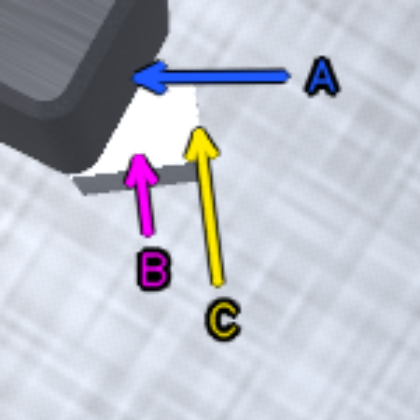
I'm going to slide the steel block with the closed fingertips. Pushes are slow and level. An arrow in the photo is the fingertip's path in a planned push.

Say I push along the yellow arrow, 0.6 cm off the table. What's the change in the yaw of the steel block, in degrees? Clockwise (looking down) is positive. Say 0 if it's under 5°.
-38
